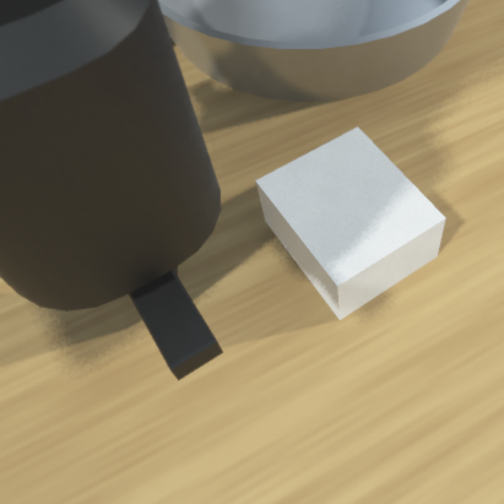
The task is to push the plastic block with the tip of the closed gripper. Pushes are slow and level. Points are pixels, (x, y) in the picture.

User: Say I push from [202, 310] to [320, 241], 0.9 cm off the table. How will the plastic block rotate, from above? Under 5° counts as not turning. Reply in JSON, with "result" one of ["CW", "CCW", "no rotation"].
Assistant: {"result": "no rotation"}
